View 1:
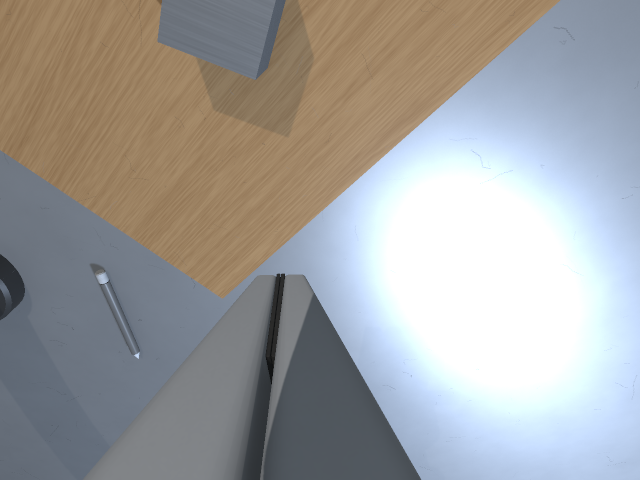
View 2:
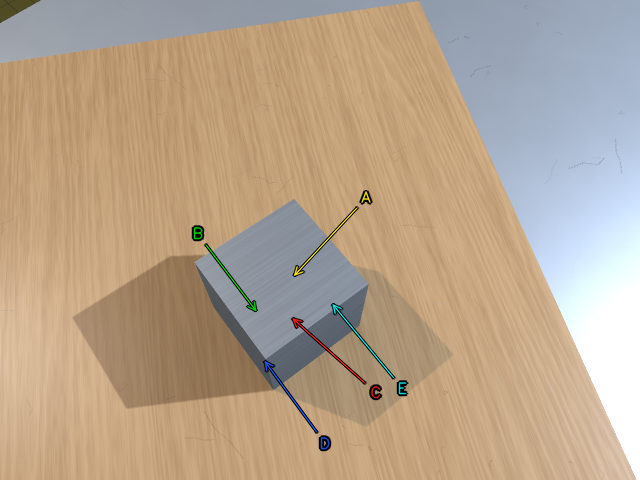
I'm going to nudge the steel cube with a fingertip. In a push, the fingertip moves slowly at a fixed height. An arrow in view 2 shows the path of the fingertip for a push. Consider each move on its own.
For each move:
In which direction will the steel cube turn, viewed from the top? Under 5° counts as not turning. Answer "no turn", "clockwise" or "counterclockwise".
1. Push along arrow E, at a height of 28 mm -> counterclockwise
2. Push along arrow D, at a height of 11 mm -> clockwise
